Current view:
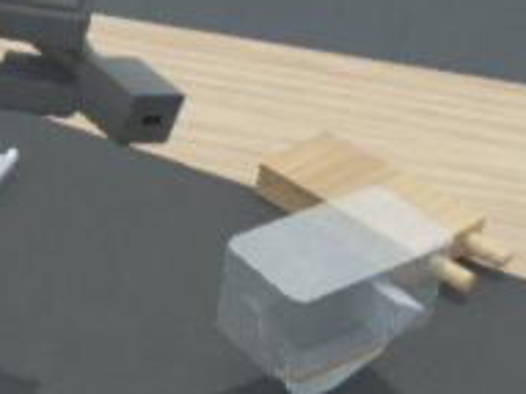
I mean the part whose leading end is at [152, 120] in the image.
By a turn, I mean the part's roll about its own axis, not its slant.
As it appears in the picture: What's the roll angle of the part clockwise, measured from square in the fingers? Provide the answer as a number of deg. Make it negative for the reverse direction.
18

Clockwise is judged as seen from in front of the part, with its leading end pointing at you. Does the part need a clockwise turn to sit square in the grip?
No

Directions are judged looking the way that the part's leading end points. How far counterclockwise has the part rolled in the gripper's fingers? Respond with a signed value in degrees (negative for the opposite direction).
18

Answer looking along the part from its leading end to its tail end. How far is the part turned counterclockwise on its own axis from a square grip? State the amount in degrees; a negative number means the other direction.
-18
